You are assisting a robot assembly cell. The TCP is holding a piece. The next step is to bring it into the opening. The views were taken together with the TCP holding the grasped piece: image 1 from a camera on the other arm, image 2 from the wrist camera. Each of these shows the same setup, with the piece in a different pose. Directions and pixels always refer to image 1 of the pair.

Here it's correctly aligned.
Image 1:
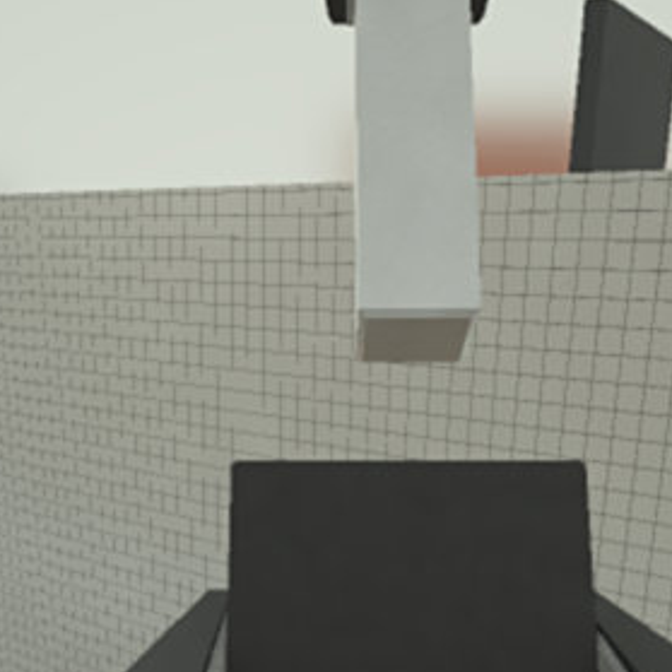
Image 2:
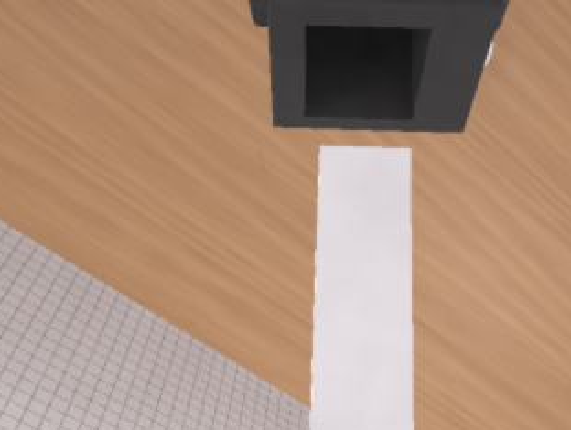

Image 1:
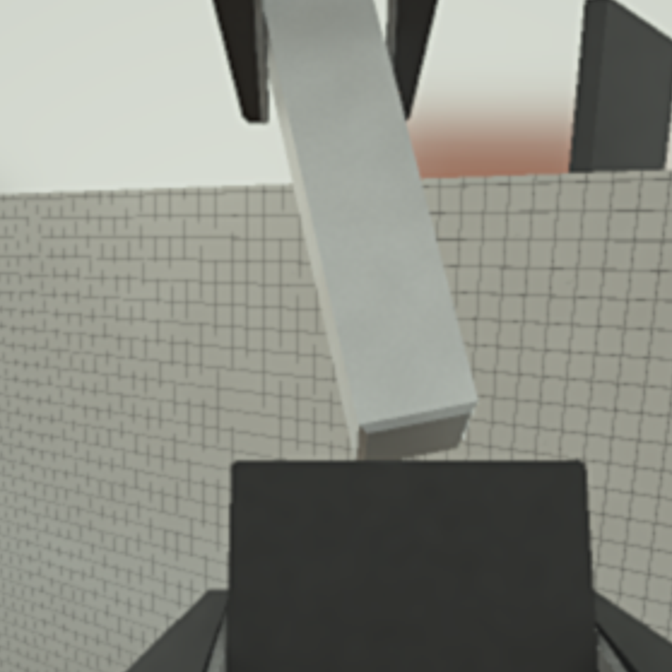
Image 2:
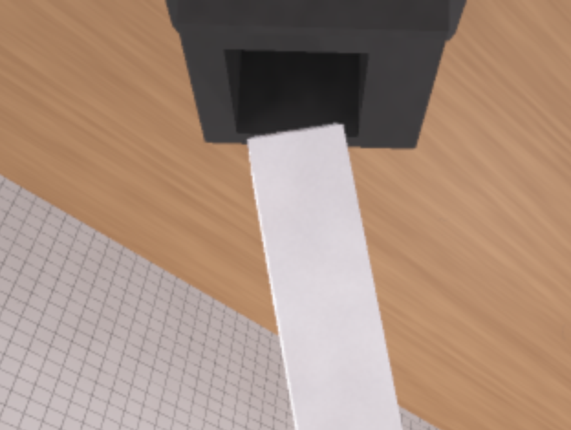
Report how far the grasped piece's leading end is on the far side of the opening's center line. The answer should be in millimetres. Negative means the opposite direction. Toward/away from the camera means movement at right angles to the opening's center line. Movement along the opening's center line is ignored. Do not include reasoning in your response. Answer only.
2.9
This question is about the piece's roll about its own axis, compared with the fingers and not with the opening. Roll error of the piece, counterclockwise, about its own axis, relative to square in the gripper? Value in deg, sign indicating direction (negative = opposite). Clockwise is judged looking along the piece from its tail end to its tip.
0
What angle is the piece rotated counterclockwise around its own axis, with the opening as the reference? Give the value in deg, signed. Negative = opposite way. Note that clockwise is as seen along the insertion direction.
0
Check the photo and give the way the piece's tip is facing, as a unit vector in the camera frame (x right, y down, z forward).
[0.21, 0.95, -0.22]

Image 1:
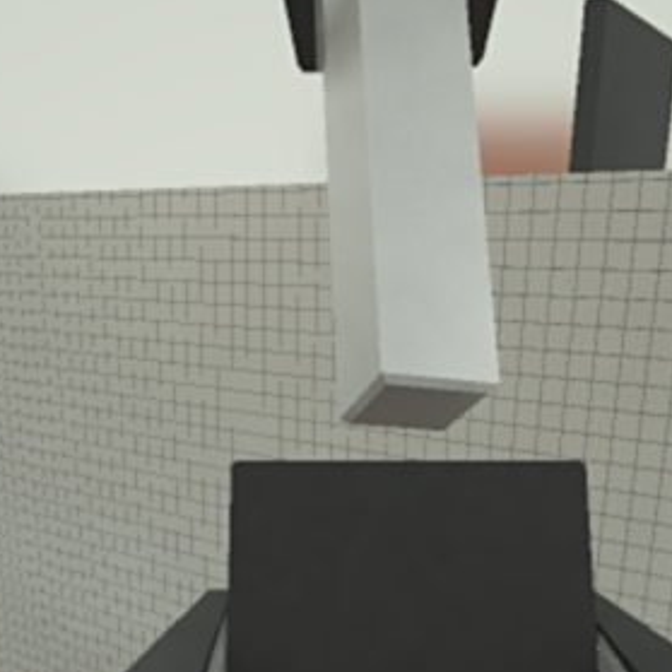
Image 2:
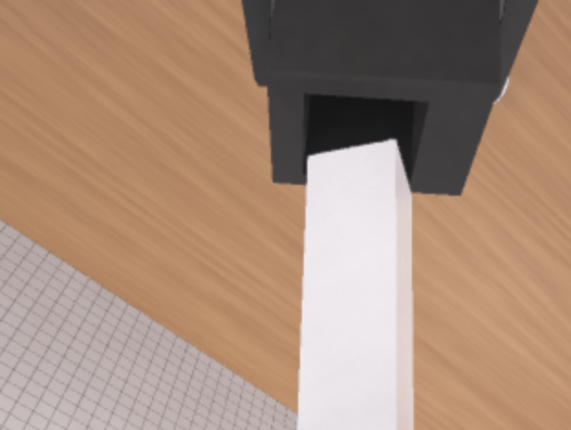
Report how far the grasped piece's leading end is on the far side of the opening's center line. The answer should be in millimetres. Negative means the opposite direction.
-4.3
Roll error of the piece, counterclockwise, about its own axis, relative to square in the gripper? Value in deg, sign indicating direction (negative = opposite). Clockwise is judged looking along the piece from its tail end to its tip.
18
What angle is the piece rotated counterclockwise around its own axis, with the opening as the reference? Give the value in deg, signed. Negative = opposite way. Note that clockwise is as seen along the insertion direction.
18
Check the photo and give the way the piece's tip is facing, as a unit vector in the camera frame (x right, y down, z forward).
[0.04, 0.98, -0.22]
